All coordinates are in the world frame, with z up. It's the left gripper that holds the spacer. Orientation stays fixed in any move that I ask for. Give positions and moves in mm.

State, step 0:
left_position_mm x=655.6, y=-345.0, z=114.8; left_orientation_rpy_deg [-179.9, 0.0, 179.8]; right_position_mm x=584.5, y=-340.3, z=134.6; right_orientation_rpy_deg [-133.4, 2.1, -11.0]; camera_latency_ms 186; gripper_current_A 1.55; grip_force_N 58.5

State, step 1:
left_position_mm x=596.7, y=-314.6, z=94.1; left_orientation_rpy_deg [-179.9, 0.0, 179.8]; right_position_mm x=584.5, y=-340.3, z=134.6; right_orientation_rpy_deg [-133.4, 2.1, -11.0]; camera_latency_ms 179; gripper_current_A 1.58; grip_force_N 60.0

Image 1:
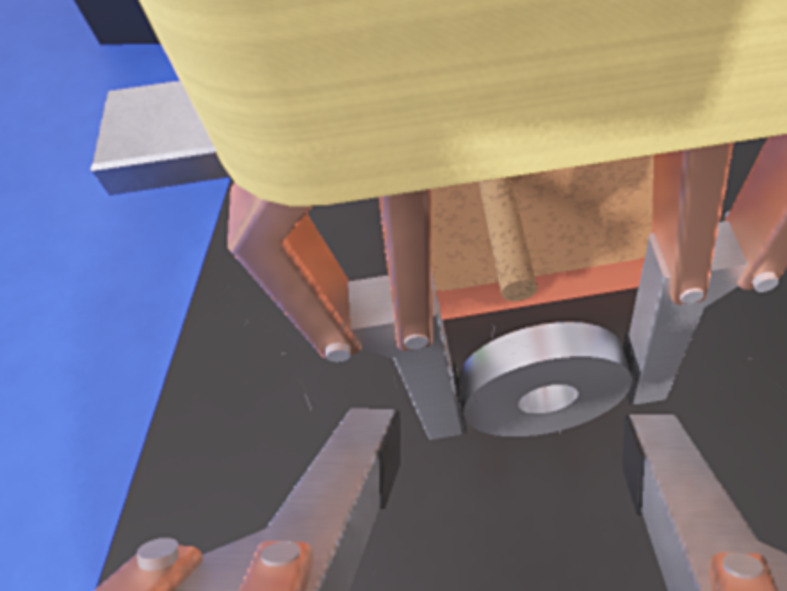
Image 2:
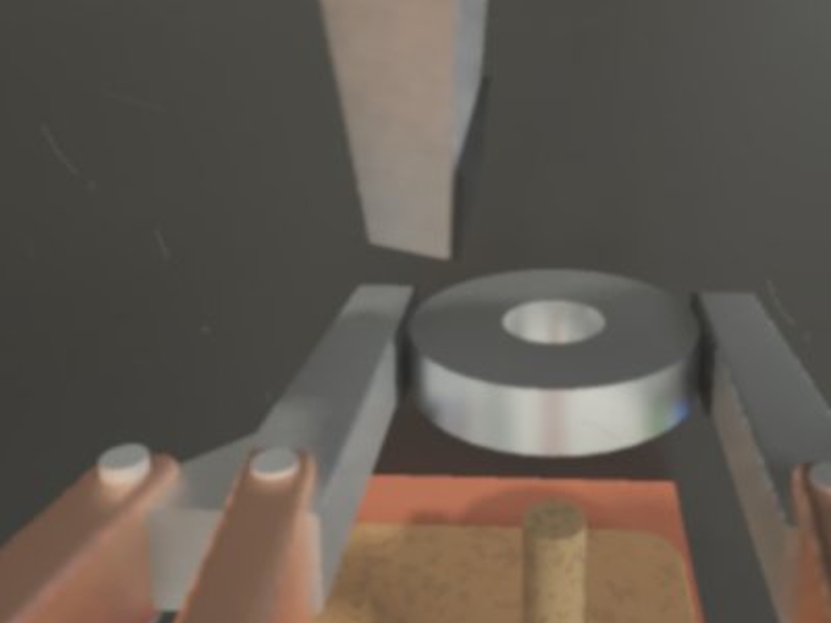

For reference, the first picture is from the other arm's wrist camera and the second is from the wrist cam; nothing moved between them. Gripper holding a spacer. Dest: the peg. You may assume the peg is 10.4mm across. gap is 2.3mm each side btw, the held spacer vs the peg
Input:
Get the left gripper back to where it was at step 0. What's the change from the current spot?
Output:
x=58.9, y=-30.4, z=20.7

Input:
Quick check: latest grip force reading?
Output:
60.0 N

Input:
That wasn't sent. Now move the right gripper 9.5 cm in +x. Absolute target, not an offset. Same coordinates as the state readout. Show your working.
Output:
Now at x=584.5, y=-340.3, z=134.6
Move by x=95.0, y=0.0, z=0.0
x: 584.5 + 95.0 = 679.5
y: -340.3 + 0.0 = -340.3
z: 134.6 + 0.0 = 134.6
Answer: x=679.5, y=-340.3, z=134.6
